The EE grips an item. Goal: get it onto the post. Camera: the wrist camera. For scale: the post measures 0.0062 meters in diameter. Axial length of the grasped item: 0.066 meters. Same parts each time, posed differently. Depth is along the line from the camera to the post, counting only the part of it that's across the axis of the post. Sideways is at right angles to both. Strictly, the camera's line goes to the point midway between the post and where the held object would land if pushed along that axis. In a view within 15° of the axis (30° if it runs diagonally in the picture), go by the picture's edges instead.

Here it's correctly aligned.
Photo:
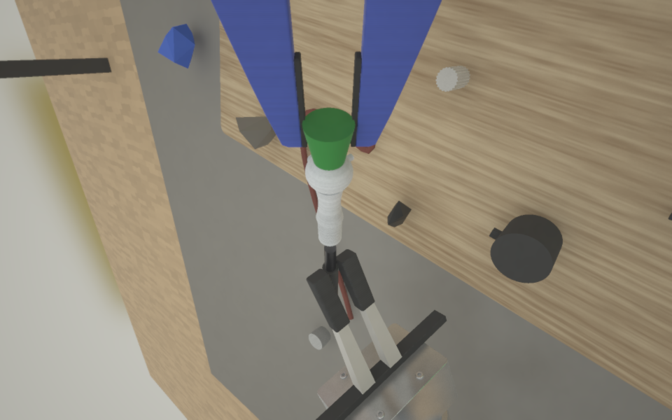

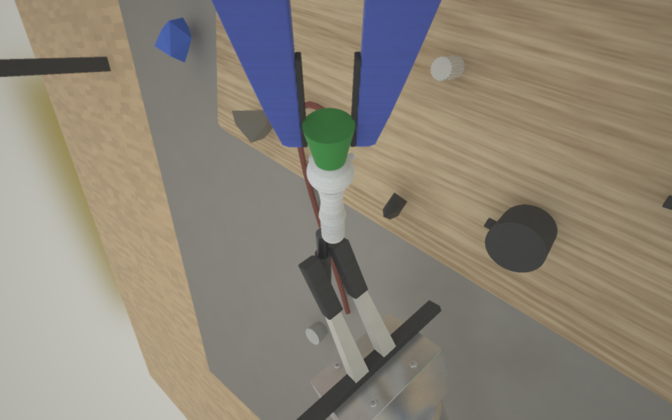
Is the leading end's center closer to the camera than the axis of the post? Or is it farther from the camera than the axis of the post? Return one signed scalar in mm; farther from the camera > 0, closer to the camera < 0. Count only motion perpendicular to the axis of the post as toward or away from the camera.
-4.1
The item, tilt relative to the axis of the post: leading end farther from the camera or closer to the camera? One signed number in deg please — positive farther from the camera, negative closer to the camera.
+1.6
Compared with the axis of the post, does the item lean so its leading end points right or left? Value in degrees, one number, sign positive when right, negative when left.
+1.3
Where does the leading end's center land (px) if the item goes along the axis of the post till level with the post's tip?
(333,240)
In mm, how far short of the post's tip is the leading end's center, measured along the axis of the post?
5.6 mm

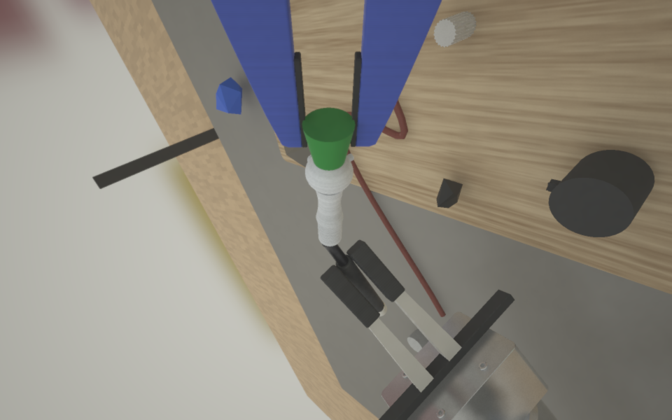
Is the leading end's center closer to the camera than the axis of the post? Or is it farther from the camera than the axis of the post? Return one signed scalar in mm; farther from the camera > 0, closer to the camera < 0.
-2.4
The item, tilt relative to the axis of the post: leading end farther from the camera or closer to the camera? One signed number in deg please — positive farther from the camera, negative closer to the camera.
+13.8
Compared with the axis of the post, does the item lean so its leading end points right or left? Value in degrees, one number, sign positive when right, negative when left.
-18.3
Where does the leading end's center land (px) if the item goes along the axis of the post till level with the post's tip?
(333,241)
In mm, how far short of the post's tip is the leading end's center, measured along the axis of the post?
4.8 mm

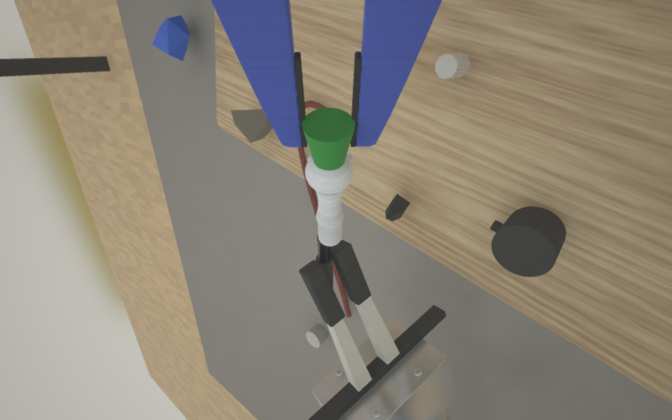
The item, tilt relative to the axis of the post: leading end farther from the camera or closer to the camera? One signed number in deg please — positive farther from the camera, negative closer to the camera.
0.0
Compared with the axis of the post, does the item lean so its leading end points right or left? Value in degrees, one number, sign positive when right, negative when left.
0.0
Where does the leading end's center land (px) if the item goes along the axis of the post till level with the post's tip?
(330,237)
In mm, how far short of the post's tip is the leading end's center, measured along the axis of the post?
0.7 mm

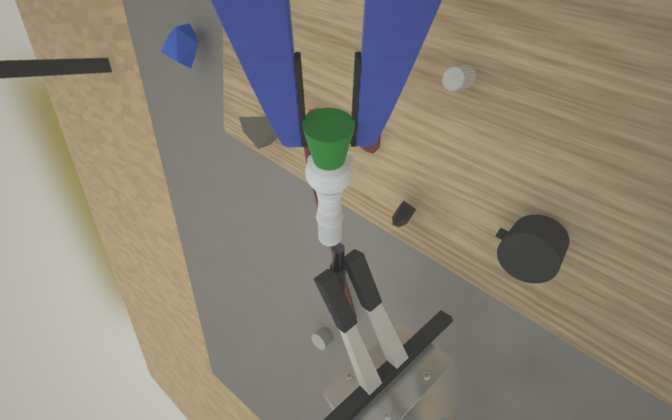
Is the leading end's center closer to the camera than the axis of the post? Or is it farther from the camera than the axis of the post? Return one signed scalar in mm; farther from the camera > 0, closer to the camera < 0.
+0.5
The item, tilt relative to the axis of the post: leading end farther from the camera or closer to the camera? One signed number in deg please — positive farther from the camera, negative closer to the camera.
0.0
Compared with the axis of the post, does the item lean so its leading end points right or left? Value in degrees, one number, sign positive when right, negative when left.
0.0
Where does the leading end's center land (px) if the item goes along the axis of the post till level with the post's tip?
(330,247)
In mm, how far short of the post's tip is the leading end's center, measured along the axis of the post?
9.6 mm

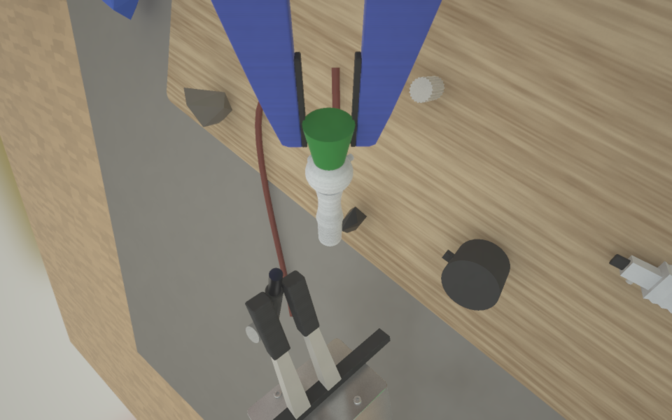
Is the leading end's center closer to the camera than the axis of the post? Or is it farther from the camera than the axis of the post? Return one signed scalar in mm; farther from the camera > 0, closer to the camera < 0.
+23.6
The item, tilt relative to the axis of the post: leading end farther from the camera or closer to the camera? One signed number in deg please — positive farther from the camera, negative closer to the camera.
-2.0
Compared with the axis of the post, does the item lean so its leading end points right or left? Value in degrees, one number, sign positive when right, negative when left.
+10.6
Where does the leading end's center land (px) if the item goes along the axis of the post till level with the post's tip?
(329,238)
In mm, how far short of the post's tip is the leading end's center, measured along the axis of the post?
2.1 mm

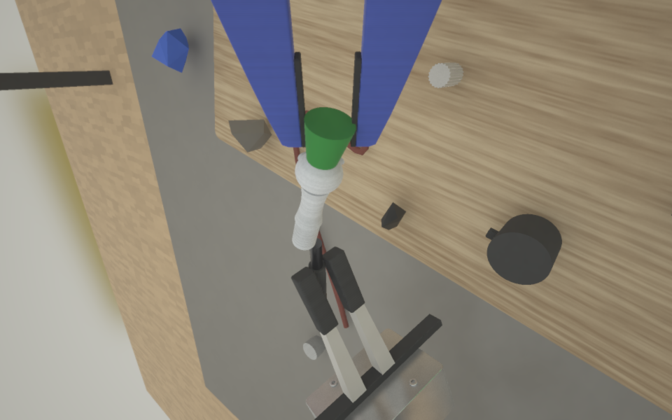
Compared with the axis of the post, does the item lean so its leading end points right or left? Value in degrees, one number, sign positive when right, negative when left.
-11.1
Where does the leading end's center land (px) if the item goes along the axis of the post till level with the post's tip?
(304,243)
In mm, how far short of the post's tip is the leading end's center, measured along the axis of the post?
2.5 mm

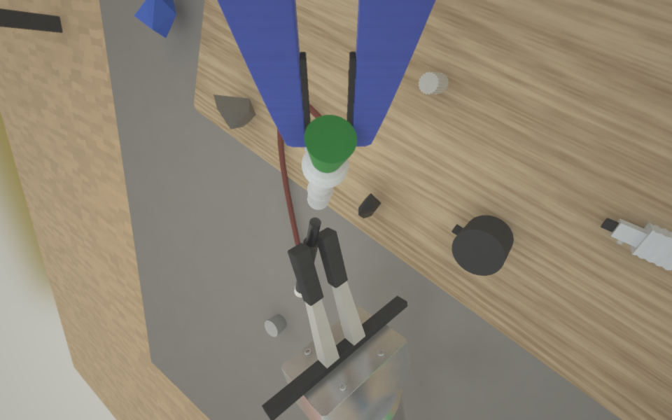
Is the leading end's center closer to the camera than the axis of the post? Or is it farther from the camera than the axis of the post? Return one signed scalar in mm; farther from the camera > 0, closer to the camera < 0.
+4.8
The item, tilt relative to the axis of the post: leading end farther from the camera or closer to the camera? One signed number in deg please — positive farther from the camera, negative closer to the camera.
+21.8
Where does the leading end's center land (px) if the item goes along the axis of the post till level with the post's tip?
(315,214)
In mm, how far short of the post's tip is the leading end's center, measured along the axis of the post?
13.0 mm
